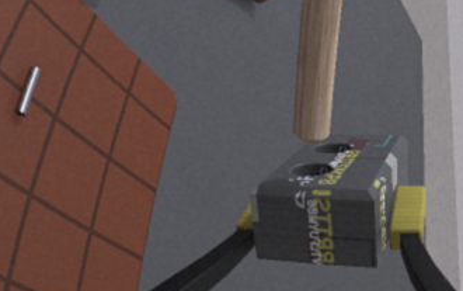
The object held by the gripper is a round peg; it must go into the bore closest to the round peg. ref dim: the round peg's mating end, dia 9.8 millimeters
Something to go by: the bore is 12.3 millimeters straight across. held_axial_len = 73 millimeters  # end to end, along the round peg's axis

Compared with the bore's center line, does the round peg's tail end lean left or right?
Right
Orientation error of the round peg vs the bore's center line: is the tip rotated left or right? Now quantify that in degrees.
Left, 6°
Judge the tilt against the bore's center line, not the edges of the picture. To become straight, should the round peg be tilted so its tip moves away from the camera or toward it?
It should be tilted so its tip moves toward the camera.
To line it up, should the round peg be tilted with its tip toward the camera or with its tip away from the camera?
Tilt it 10° with its tip toward the camera.
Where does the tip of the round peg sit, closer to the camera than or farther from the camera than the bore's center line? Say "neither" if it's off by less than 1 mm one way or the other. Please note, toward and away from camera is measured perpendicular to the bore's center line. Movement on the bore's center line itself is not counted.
Closer
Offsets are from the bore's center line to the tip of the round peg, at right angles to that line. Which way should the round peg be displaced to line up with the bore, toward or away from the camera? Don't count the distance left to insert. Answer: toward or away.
away
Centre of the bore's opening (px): (312, 169)
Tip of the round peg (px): (310, 138)
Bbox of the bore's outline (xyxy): [290, 162, 333, 175]
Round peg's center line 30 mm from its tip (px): (319, 27)
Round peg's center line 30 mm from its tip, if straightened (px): (306, 24)
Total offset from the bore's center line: 8 mm
